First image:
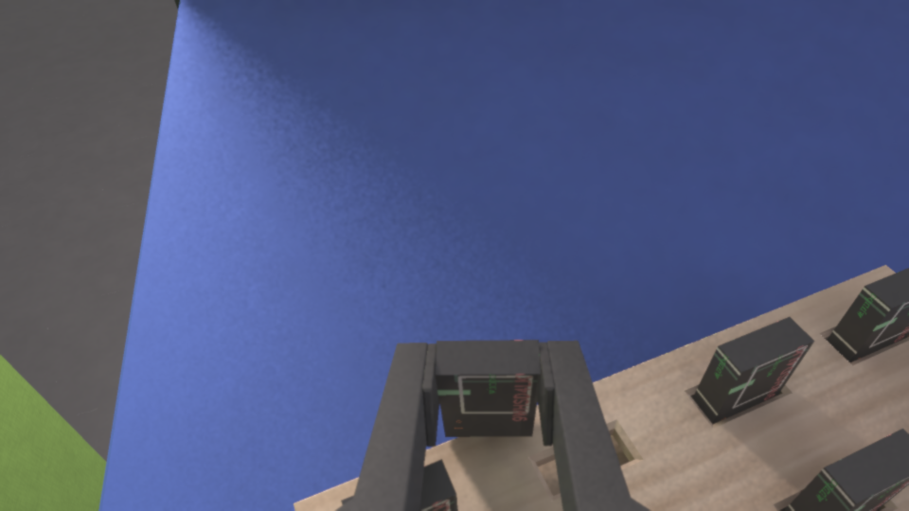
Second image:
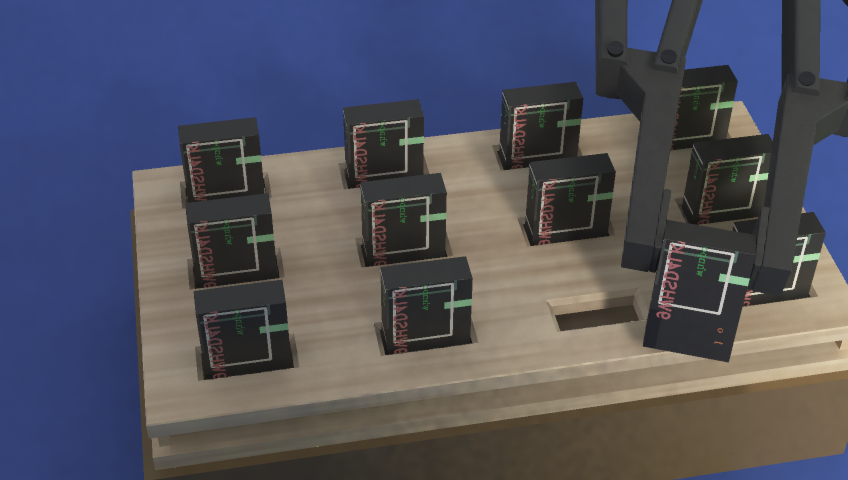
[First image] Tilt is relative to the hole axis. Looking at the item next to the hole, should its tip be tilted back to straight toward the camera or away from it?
Its tip should be tilted back toward the camera.

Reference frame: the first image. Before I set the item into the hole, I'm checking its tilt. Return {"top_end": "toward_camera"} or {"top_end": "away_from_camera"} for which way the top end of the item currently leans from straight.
{"top_end": "toward_camera"}

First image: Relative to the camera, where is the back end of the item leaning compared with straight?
Toward the camera

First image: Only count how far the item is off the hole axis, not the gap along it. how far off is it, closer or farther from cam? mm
farther, 4.1 mm

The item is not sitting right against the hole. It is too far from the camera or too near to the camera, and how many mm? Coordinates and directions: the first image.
Too far from the camera, by 4.1 mm.

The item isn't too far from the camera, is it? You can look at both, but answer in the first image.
Yes, it is.

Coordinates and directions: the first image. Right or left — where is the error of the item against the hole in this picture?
Left

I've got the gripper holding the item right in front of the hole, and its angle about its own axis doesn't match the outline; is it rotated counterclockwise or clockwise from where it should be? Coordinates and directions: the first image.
It's rotated 23.7° clockwise from where it should be.

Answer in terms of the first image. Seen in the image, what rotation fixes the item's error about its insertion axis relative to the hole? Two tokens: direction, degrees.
anticlockwise 23.7
